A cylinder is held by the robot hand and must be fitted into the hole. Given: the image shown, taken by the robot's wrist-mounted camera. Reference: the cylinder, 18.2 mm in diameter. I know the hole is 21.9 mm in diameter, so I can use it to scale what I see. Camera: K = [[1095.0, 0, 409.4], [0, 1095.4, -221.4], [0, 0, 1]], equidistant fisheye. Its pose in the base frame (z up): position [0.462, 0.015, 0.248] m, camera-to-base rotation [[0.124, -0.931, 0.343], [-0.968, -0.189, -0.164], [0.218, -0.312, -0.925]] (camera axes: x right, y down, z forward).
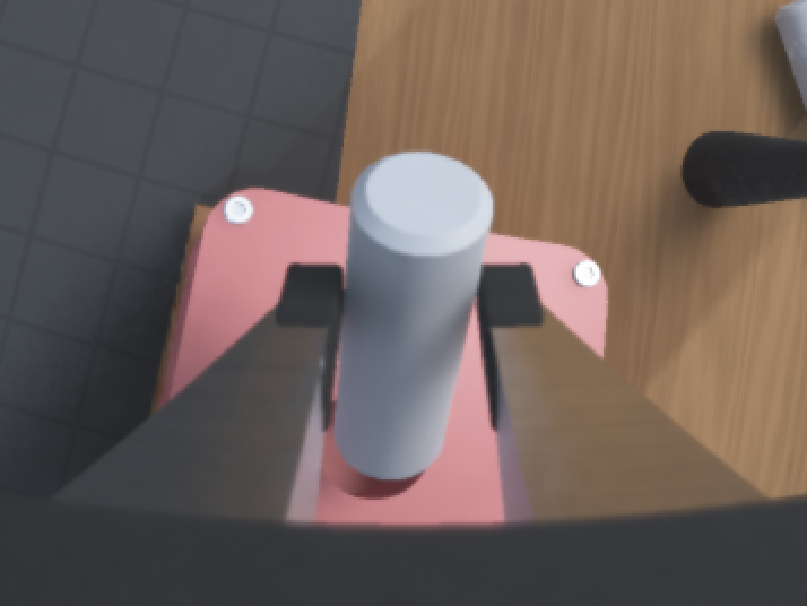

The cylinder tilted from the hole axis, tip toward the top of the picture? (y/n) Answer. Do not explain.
No
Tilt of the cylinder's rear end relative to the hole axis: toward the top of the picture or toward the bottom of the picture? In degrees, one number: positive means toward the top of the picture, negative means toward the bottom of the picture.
+29
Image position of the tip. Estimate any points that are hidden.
(387, 438)
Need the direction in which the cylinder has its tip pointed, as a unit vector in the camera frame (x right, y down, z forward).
[-0.08, 0.90, 0.43]
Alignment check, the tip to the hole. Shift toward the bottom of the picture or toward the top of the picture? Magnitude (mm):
0.6 mm down
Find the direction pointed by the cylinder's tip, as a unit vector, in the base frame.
[-0.70, -0.16, -0.70]
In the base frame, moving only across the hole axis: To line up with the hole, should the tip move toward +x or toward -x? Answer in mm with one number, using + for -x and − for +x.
+0.4
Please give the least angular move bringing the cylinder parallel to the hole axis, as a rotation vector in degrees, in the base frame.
[10, -28, -4]
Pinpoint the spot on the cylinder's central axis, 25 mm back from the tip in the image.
(399, 360)
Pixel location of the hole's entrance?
(374, 442)
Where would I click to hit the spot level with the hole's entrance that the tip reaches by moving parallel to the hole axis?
(364, 439)
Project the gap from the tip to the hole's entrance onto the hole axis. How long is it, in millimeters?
Can't tell exactly when looking along the axis: about 0 to 21 mm. A look from the side would settle it.
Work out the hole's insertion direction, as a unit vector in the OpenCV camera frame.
[-0.27, 0.56, 0.79]
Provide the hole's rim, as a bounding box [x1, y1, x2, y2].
[314, 386, 432, 499]
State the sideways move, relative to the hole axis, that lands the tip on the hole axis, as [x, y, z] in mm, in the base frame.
[-0.4, -1.9, 0.1]
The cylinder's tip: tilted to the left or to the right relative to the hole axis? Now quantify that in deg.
9° right
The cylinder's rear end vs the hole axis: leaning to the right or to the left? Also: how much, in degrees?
9° left
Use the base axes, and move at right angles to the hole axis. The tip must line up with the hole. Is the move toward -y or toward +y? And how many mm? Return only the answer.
1.9 mm -y
